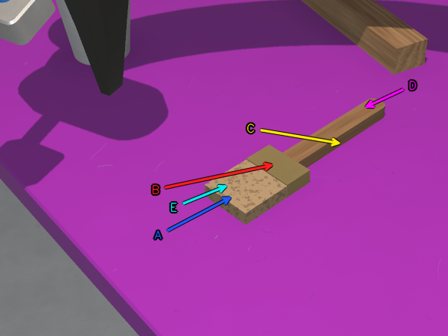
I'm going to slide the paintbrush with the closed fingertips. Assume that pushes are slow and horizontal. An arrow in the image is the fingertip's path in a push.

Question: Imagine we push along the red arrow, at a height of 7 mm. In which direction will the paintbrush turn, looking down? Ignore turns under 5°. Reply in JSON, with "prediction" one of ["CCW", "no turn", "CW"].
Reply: {"prediction": "CCW"}
